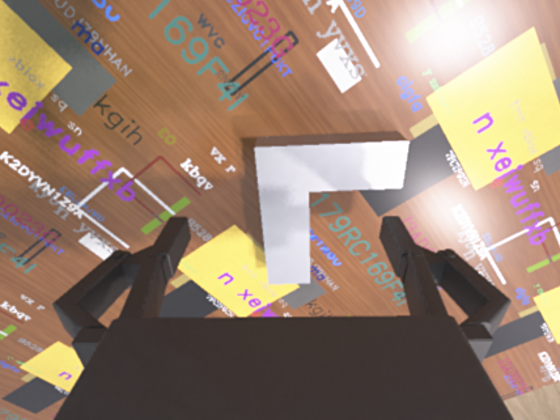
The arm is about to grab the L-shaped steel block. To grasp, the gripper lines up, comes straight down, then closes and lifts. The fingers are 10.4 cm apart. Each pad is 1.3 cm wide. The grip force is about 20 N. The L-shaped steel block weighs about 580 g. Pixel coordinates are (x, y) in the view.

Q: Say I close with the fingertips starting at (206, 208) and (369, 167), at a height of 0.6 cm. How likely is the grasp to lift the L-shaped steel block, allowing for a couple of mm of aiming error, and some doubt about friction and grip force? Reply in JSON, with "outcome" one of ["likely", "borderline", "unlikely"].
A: {"outcome": "unlikely"}
